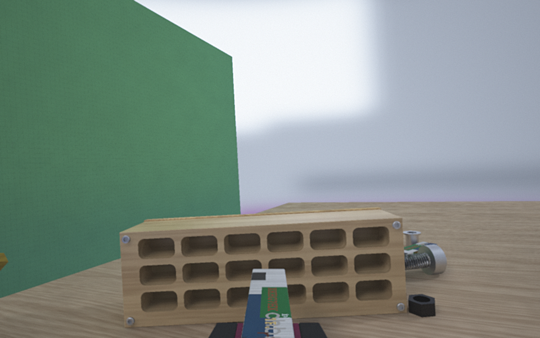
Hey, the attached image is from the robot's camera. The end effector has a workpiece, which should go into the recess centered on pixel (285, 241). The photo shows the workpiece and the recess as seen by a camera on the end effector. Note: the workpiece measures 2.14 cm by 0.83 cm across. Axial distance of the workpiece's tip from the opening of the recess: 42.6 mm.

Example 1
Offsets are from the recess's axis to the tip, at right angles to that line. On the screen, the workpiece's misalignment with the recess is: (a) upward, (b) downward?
(b) downward
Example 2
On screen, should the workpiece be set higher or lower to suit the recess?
higher
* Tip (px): (268, 275)
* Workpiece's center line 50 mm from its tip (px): (268, 307)
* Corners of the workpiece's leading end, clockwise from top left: (252, 268), (284, 268), (284, 281), (252, 281)
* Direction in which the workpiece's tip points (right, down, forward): [0.00, 0.00, 1.00]
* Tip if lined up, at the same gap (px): (288, 256)
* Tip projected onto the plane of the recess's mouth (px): (268, 257)
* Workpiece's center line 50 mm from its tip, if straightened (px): (268, 307)
